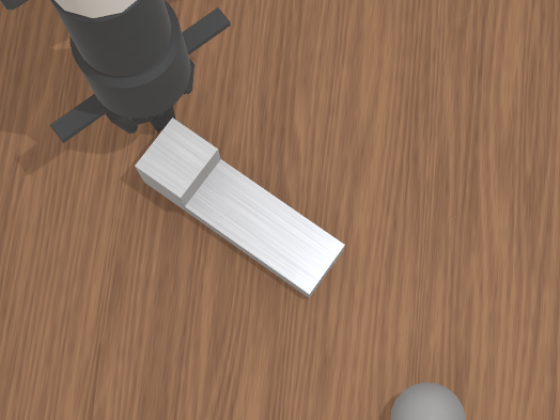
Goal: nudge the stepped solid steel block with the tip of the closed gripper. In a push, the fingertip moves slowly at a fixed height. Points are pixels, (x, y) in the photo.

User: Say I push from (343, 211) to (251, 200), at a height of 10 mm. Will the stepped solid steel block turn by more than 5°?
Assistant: Yes
